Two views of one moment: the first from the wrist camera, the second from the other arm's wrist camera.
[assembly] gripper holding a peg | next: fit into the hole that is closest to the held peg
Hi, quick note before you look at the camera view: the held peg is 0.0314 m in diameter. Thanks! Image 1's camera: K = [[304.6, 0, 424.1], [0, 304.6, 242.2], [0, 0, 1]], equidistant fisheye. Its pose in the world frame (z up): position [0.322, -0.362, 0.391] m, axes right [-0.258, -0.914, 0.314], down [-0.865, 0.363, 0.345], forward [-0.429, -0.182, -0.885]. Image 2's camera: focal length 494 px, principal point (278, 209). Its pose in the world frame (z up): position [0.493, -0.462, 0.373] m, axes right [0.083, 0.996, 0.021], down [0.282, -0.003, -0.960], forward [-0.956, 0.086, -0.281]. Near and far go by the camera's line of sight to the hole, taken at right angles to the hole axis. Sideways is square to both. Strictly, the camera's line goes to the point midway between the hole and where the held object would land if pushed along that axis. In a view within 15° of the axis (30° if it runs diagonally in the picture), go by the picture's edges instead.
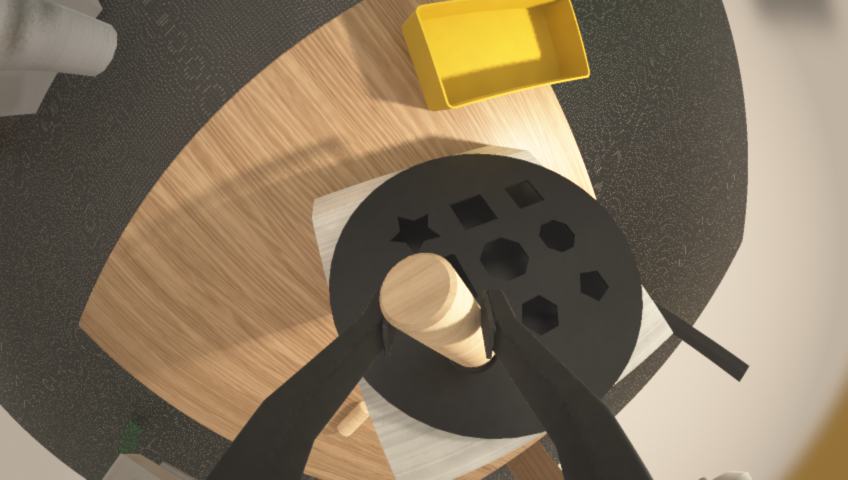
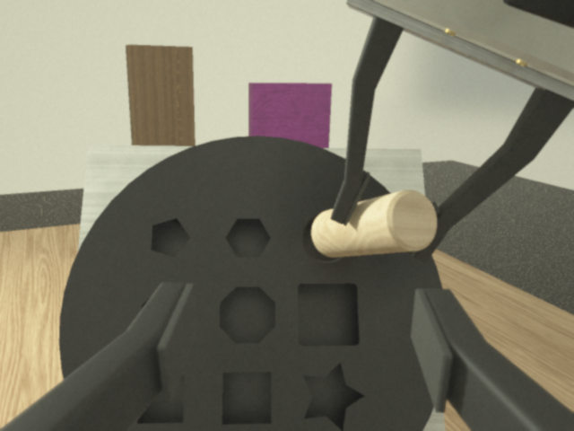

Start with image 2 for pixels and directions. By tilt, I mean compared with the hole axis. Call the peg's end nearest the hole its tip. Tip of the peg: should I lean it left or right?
Right.

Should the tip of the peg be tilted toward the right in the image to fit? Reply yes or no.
yes

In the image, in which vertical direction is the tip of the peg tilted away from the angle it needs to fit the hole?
Up
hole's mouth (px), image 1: (473, 348)
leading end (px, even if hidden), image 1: (473, 342)
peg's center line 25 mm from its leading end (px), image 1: (462, 332)
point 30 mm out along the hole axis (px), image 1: (478, 334)
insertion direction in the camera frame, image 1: [0.03, 0.57, 0.82]
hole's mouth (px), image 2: (325, 238)
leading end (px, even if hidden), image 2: (331, 233)
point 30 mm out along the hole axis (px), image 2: (332, 228)
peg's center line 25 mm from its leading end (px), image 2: (350, 230)
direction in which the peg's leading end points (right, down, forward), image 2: [-0.39, 0.13, 0.91]
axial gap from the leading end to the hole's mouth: 14.8 mm
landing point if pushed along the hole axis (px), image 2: (328, 238)
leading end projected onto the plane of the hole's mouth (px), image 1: (471, 348)

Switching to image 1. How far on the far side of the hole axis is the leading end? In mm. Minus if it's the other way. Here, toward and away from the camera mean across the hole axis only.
-1.0
